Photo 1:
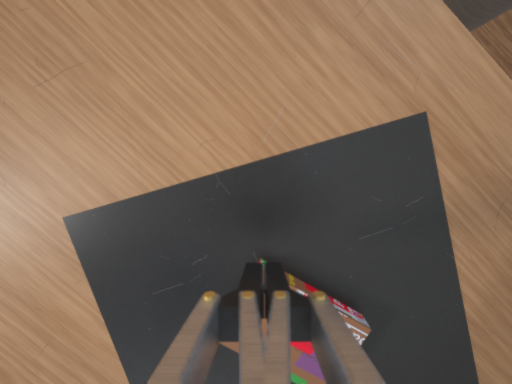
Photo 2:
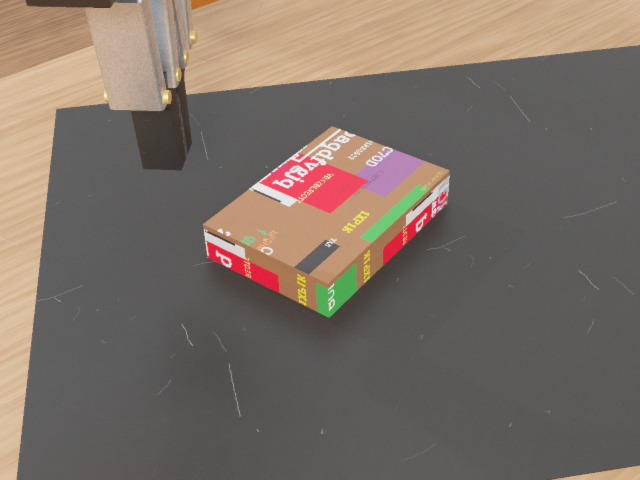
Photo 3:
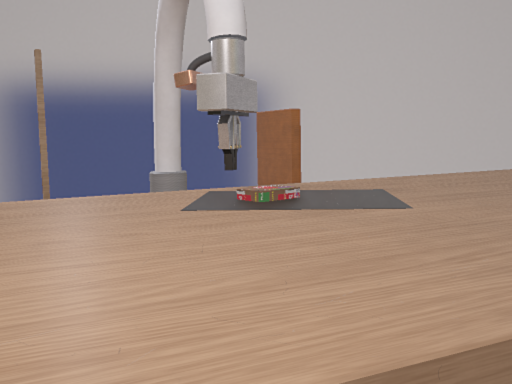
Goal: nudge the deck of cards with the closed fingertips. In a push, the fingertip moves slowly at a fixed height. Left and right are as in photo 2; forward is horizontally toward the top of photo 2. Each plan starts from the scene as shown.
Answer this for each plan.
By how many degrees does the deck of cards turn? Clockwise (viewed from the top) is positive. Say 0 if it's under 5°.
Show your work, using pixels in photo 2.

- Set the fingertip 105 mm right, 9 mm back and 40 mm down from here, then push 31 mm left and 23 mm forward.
Center of mass: (330, 213)
Path: (445, 246) to (363, 212)
Looking along the push, its line passes 9 mm right of the center of mass.
Pushing on the right turns it counterclockwise.
Answer: -23

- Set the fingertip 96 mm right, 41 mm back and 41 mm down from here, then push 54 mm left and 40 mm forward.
Center of mass: (330, 213)
Path: (430, 304) to (286, 238)
Looking along the push, its line passes 22 mm left of the center of mass.
Pushing on the left turns it clockwise.
Answer: 40

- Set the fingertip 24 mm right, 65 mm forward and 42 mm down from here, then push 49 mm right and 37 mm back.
Center of mass: (330, 213)
Path: (249, 150) to (360, 196)
Looking along the push, its line passes 20 mm left of the center of mass.
Pushing on the left turns it clockwise.
Answer: 34
